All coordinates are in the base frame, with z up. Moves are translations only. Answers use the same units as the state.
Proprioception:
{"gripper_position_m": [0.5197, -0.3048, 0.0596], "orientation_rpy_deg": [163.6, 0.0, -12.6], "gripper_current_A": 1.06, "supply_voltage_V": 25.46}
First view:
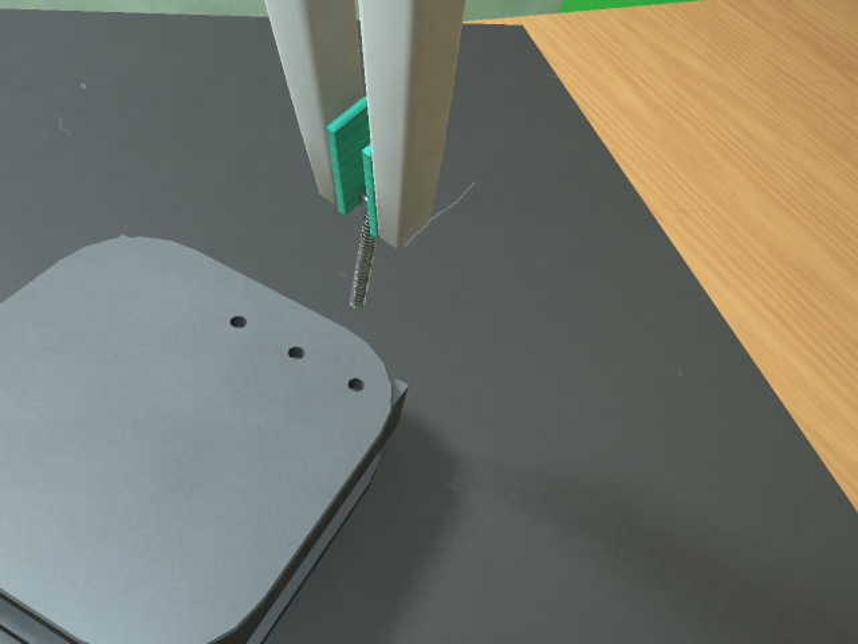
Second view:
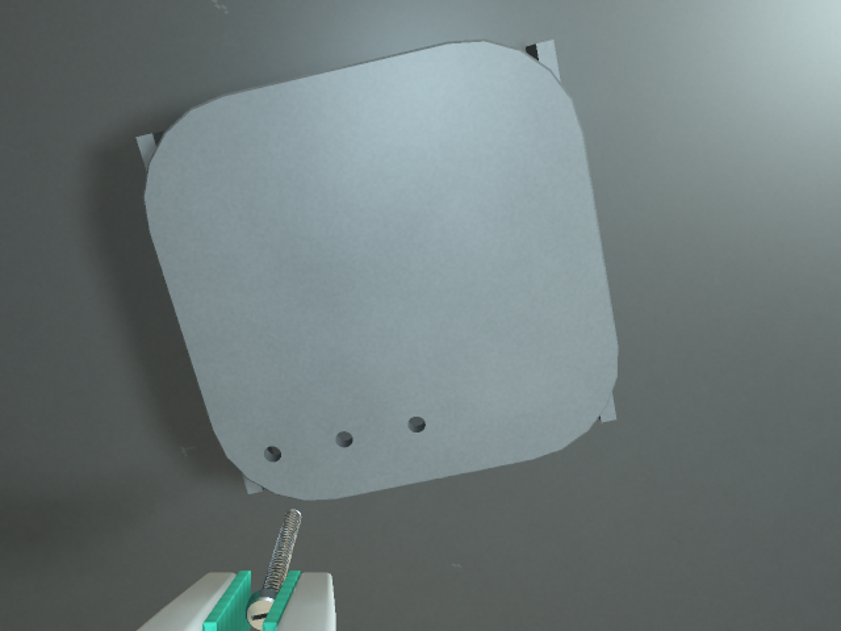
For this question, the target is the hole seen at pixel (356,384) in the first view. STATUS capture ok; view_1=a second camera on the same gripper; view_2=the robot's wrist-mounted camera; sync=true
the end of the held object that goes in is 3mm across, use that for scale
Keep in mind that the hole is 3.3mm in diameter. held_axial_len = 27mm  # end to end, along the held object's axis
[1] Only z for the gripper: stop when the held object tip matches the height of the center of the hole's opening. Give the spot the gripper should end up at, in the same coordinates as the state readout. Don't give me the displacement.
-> [0.5197, -0.3048, 0.0436]
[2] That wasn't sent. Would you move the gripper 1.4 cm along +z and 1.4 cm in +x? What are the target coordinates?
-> [0.5337, -0.3048, 0.0736]
